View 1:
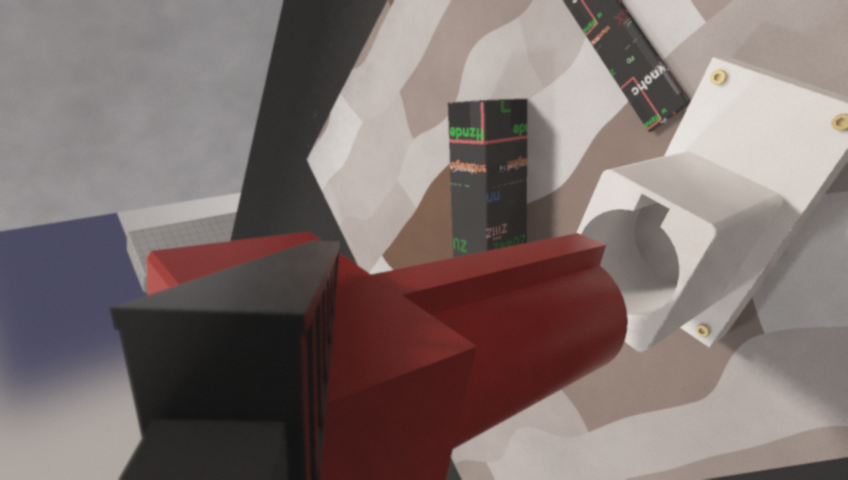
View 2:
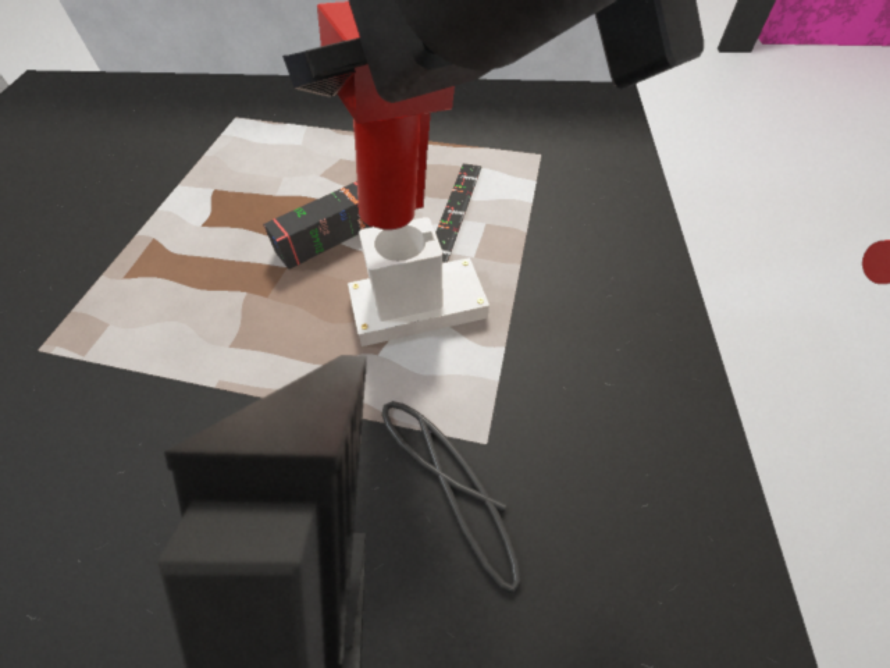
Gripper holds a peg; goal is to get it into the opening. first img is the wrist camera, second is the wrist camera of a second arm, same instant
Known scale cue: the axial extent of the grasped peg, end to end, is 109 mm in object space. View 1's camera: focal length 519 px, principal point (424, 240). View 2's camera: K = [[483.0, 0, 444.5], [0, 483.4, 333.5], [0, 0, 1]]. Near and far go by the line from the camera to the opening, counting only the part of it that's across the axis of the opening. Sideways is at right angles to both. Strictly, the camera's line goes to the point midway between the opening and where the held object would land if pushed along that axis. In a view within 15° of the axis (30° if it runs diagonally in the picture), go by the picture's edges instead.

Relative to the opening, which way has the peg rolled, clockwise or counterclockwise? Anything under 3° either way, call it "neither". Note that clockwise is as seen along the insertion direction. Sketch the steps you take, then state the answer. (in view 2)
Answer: Across its tip, its midline runs from (356, 218) to (416, 204)
Matched to the opening, that would run from (354, 214) to (418, 208)
So it's rolled about 11° counterclockwise
Final answer: Counterclockwise
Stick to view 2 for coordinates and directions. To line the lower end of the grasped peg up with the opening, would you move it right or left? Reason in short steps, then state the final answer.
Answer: Tip at (387, 211), opening at (400, 242)
Gap along the axis ≈ 31.7 mm
Pushed straight in, it lands at (392, 247)
Its miss has a component of 8.5 px left
Scale that way ≈ 1.45 px/mm
Offset = 8.5 / 1.45 = 5.9 mm
Final answer: Right
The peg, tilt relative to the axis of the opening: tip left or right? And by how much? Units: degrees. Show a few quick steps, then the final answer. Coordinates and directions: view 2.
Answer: Tip at (387, 211)
50 mm back along its center line: (386, 138)
If it were straight, that would be at (377, 140)
The difference has a component of 10.0 px right
At about 1.82 px/mm, that's 10.0 / 1.82 = 5.5 mm
Its tail end leans asin(5.5 / 50) = 6° that way, so its tip points left
Final answer: 6° left
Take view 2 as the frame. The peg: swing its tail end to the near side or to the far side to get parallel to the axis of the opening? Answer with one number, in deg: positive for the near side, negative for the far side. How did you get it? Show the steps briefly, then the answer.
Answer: Tip at (387, 211)
50 mm back along its center line: (386, 138)
If it were straight, that would be at (377, 140)
The difference has a component of 1.0 px to the far side
At about 1.05 px/mm, that's 1.0 / 1.05 = 1.0 mm
Its tail end leans asin(1.0 / 50) = 1° that way, so its tip points to the near side
Final answer: 1
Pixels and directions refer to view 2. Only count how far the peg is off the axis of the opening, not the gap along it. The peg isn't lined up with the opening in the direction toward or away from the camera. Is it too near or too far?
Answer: Too near
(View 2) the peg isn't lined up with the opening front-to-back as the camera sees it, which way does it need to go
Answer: back, away from the camera
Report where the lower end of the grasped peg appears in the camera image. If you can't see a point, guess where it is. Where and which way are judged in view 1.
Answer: (570, 311)
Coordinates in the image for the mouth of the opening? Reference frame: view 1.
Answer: (624, 262)
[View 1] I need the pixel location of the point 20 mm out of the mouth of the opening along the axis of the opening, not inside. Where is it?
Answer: (590, 278)
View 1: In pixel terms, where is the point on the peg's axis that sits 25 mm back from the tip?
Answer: (518, 331)
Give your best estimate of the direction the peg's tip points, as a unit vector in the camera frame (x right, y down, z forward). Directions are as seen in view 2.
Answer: [-0.09, 0.60, 0.79]
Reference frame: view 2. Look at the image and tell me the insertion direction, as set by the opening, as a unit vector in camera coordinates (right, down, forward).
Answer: [0.01, 0.58, 0.82]
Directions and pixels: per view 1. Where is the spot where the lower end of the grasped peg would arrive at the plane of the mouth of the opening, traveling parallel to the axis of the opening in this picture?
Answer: (625, 283)
